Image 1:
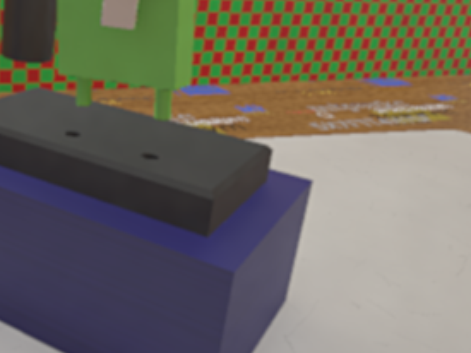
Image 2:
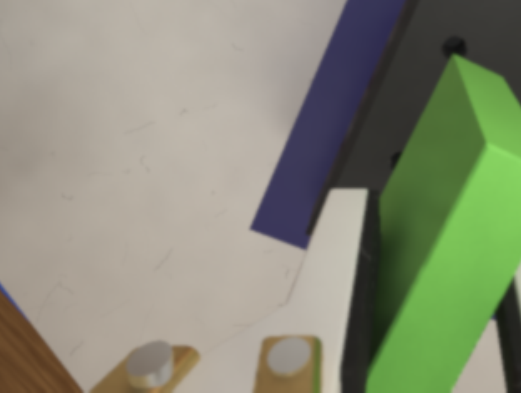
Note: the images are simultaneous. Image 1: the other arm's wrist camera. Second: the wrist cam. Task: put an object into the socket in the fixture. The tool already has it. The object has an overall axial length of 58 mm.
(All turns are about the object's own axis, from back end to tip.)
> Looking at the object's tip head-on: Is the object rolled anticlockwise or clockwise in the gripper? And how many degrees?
28° anticlockwise
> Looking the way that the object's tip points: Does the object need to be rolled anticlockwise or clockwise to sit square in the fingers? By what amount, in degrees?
28° anticlockwise
